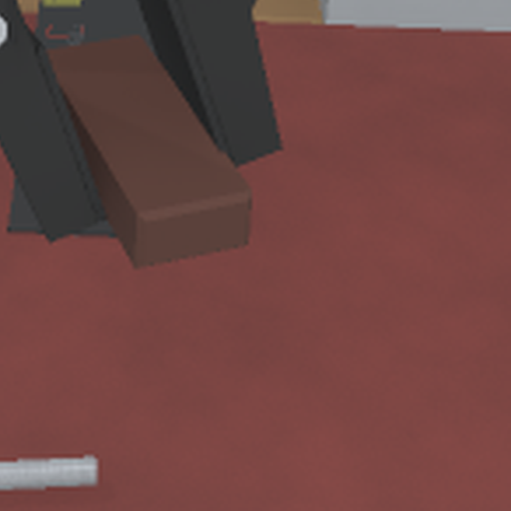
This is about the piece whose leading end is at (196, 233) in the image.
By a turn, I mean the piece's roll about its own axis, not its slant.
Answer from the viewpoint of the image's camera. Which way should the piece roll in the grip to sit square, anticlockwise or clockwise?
Anticlockwise
